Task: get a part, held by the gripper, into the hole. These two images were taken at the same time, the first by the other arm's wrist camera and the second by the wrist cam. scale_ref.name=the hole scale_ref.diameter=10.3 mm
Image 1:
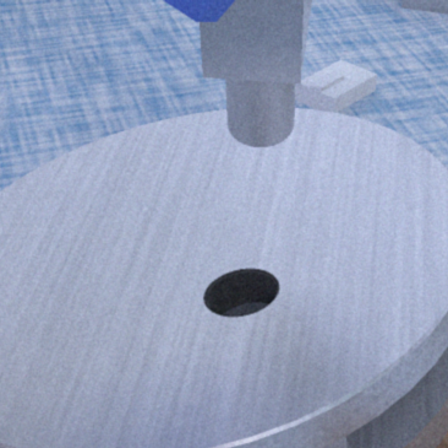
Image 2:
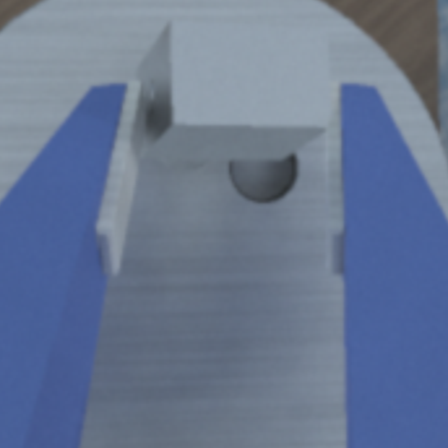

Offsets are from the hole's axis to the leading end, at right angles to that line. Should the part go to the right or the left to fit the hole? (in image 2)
It should go to the right.
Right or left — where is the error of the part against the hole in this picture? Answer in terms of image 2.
Left
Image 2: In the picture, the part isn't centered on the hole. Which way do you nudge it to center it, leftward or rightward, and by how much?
Rightward, 13.0 mm
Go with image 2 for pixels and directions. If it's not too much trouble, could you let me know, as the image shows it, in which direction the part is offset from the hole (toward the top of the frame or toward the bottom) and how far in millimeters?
Toward the top of the frame, 4.3 mm
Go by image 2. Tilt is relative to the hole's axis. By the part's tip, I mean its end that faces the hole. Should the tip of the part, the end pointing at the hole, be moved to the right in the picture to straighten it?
Yes
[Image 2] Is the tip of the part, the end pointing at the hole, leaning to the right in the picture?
No
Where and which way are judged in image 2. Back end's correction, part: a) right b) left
b
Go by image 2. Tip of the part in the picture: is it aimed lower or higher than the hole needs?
lower
